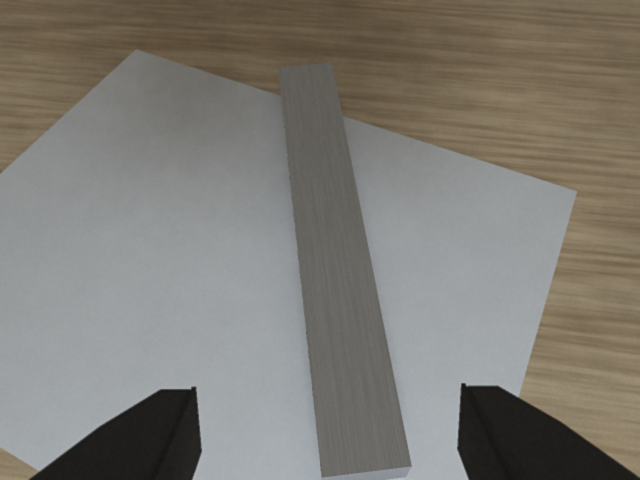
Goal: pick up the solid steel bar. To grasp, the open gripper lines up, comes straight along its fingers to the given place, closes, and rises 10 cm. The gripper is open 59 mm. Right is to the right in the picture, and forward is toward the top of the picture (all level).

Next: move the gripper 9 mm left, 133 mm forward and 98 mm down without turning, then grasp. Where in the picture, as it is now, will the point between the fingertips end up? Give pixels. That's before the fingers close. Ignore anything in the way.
[309, 214]

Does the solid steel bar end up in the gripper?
Yes.

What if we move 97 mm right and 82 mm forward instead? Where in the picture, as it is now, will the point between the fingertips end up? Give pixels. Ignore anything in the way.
[638, 149]
